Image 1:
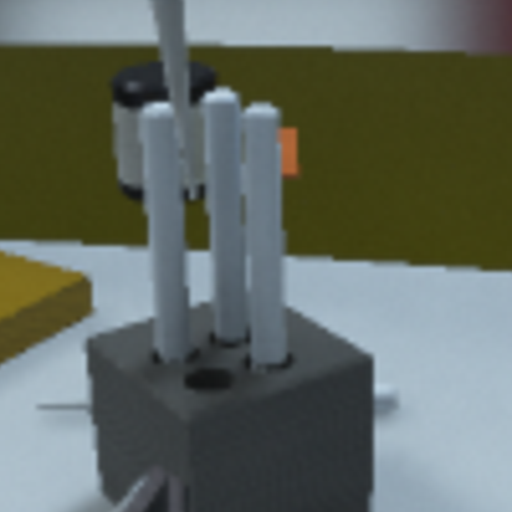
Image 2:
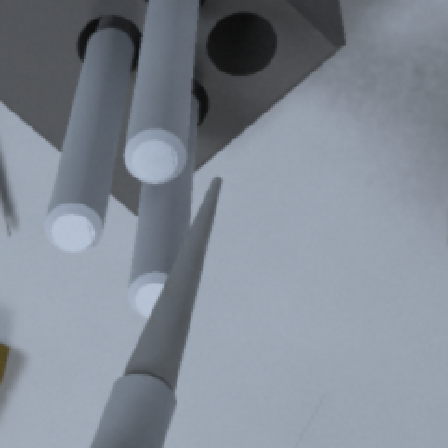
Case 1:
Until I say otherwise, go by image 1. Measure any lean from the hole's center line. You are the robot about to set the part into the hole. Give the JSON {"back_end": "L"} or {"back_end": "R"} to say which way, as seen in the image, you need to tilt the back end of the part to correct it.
{"back_end": "R"}

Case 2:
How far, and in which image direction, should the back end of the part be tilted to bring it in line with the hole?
4° to the right

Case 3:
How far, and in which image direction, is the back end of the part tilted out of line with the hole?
4° to the left

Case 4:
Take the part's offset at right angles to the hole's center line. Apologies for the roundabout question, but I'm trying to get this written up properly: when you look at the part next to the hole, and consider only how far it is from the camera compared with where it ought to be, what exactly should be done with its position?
Move it closer to the camera

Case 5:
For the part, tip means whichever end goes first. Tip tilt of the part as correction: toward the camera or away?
As correction, the tip should be tilted 12° away from the camera.

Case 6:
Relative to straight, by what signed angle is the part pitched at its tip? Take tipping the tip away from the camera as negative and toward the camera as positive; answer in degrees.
+12°

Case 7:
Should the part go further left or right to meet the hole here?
right

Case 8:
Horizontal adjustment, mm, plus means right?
1.2 mm
